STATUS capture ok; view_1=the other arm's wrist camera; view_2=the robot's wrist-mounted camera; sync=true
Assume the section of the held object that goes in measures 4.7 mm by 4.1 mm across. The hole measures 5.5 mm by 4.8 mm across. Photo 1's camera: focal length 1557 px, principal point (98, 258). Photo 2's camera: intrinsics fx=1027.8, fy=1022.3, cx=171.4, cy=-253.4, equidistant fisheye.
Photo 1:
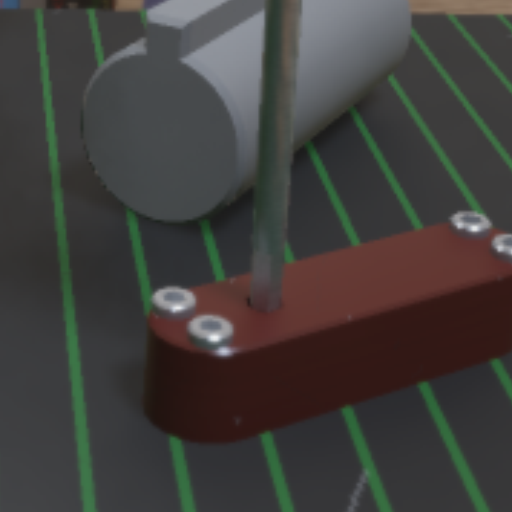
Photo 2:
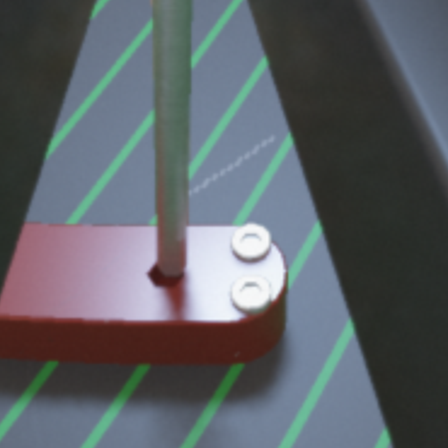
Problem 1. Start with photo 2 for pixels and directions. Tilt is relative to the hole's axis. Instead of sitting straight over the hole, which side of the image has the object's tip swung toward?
Left

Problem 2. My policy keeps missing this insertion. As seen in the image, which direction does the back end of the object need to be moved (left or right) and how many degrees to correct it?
Left, 5 degrees

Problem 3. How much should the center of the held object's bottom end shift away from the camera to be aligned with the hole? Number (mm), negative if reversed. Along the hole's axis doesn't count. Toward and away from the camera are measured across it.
-1.2

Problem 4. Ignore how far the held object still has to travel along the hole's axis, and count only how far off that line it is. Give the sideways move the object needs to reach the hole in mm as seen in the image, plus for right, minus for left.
-1.2 mm

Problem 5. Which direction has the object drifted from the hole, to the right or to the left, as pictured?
It has drifted to the right.

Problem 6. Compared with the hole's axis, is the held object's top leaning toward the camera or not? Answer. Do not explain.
No

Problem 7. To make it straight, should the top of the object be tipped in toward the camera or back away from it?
It should be tipped 2 degrees in toward the camera.
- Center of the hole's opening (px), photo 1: (264, 301)
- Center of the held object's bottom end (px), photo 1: (265, 305)
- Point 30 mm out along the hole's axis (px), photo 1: (282, 106)
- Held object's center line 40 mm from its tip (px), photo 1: (280, 47)
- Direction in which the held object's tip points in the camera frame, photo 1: [0.01, 0.85, 0.53]
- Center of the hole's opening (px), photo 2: (165, 274)
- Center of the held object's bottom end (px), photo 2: (172, 265)
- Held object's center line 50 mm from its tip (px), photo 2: (172, 36)
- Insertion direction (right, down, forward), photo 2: [0.08, 0.86, 0.50]
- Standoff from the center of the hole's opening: 0.3 mm
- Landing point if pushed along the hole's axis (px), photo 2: (172, 266)
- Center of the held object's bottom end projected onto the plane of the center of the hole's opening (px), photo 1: (264, 307)

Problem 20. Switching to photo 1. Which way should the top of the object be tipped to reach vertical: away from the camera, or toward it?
away
